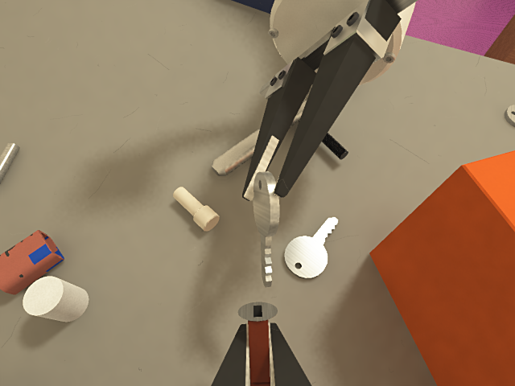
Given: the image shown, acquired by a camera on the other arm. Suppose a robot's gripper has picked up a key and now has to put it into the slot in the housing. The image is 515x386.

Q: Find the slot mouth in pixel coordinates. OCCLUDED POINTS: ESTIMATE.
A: (257, 311)
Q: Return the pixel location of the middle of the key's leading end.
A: (267, 285)
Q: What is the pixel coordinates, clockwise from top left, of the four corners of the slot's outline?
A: (253, 305), (261, 305), (262, 316), (253, 317)
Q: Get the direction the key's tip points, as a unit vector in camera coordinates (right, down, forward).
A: [0.03, 1.00, 0.09]
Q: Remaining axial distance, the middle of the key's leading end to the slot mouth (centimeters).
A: 0.26 cm
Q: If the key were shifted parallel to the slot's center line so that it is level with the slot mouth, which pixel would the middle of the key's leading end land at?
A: (267, 292)
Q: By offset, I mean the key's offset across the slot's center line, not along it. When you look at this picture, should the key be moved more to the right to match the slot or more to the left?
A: left
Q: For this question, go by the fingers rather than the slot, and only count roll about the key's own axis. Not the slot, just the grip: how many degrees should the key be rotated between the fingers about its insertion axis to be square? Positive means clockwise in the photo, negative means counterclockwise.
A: -14°
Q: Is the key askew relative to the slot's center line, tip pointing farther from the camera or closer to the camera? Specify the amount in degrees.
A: 1° farther
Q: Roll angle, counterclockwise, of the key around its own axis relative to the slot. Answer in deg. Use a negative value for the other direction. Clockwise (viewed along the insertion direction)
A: +14
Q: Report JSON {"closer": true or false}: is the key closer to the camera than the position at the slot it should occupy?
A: {"closer": false}
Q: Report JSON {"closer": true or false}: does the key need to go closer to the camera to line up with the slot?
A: {"closer": true}
